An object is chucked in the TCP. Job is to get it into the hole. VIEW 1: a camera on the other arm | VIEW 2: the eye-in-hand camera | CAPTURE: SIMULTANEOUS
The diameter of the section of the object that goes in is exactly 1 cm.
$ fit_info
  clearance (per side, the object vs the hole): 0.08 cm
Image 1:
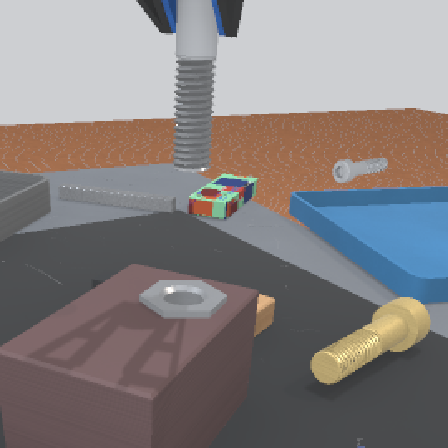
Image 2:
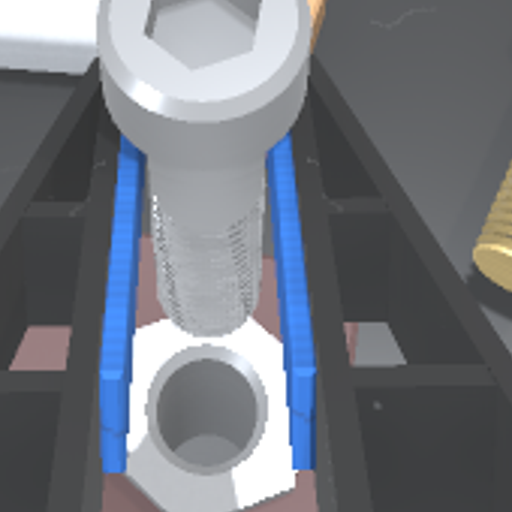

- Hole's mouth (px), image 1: [183, 295]
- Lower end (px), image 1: [191, 168]
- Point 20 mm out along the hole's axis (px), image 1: [187, 225]
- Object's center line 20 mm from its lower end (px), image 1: [195, 80]
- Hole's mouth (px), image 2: [206, 407]
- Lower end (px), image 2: [209, 288]
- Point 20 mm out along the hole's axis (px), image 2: [206, 344]
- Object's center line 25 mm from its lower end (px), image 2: [206, 173]
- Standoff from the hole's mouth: 34.7 mm
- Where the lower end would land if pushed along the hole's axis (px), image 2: [209, 406]
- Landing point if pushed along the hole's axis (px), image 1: [185, 295]
